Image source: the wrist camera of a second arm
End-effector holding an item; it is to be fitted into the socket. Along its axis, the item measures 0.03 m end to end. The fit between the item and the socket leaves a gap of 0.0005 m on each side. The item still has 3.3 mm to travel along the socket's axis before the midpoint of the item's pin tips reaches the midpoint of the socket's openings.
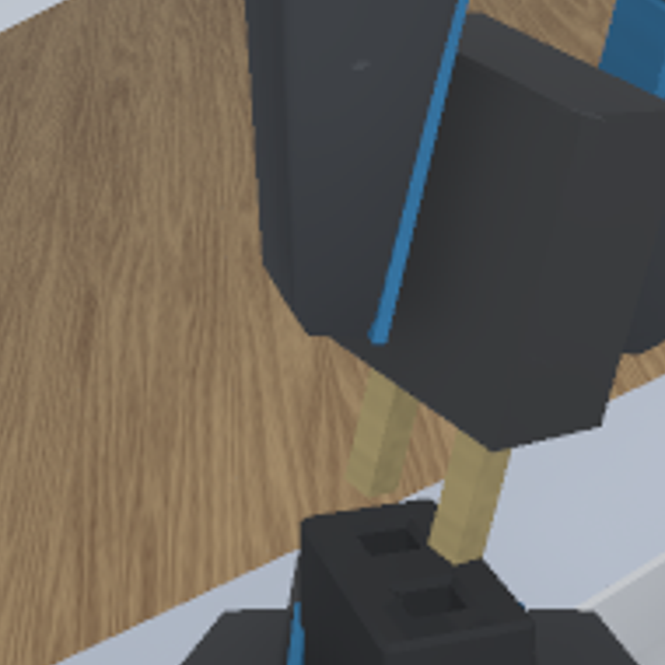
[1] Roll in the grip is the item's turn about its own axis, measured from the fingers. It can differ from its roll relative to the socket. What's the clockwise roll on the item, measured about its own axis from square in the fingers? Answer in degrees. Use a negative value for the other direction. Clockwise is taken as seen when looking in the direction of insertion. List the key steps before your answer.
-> Across its tip, its midline runs from [358, 475] to [468, 560]
Square in the fingers, that would run from [385, 473] to [440, 564]
So it's rolled about 22° counterclockwise
Answer: -22

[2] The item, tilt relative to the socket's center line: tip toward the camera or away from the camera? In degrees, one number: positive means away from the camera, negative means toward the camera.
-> 3

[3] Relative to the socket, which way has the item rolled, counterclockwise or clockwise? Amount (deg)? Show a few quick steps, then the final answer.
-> Across its tip, its midline runs from [358, 475] to [468, 560]
Matched to the socket, that would run from [385, 473] to [440, 564]
So it's rolled about 22° counterclockwise
Answer: counterclockwise, 22°

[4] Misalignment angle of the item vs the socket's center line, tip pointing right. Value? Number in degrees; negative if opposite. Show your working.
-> Tip at [411, 517]
20 mm back along its center line: [487, 218]
If it were straight, that would be at [415, 205]
The difference has a component of 72.5 px right
At about 17.24 px/mm, that's 72.5 / 17.24 = 4.2 mm
Its back end leans asin(4.2 / 20) = 12° that way, so its tip points left
Answer: -12
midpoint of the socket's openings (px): [411, 564]
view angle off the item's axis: 61°
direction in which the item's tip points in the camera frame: [-0.22, 0.92, 0.33]
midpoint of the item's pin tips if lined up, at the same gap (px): [411, 516]
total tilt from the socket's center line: 12°
